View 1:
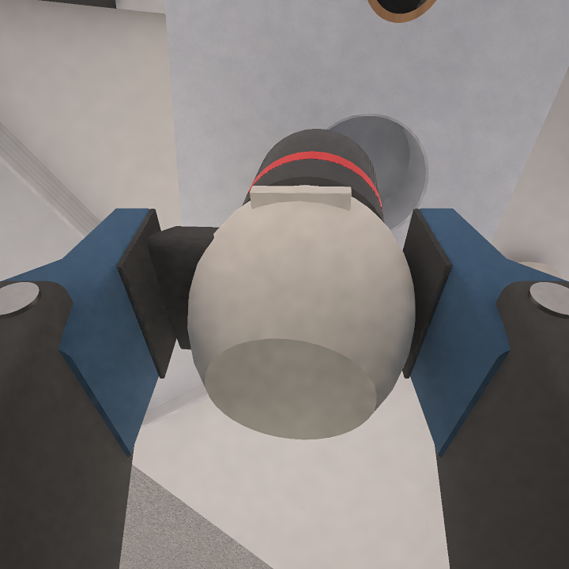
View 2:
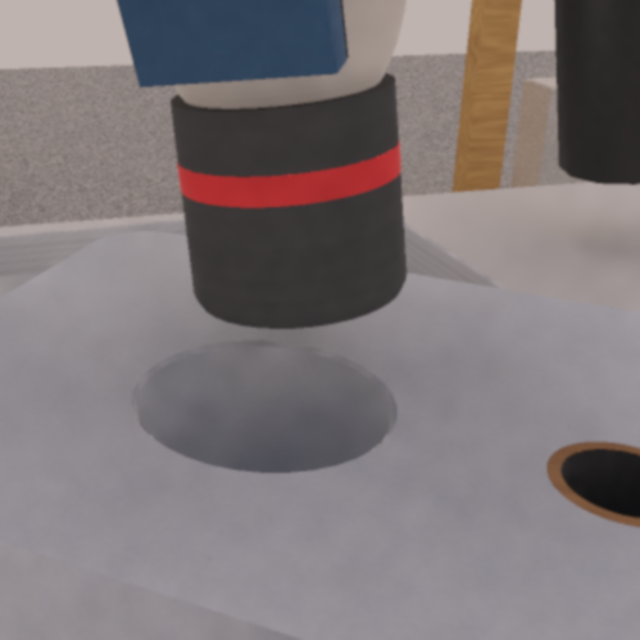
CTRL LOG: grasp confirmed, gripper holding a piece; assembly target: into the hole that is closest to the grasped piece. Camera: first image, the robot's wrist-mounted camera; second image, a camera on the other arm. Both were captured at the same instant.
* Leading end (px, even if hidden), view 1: (315, 188)
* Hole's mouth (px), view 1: (362, 183)
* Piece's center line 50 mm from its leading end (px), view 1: (296, 338)
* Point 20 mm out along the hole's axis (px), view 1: (368, 207)
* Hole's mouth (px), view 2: (263, 398)
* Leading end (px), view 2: (299, 289)
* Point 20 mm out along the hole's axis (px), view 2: (269, 255)
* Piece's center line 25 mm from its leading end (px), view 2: (283, 110)
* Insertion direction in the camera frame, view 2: [-0.02, 0.94, 0.33]
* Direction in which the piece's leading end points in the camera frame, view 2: [0.11, 0.95, 0.28]
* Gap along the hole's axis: 11 mm
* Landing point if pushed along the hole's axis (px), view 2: (296, 360)
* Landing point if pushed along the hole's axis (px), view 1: (317, 176)

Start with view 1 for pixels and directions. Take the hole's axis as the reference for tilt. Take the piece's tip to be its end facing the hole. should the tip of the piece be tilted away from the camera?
yes

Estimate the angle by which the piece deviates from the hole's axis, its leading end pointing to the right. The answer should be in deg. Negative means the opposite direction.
1

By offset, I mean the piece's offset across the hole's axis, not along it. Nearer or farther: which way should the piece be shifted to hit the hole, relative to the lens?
Farther

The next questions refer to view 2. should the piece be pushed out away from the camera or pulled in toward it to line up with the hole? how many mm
pulled in toward the camera, 12 mm

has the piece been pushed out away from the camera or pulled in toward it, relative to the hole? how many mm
pushed out away from the camera, 12 mm
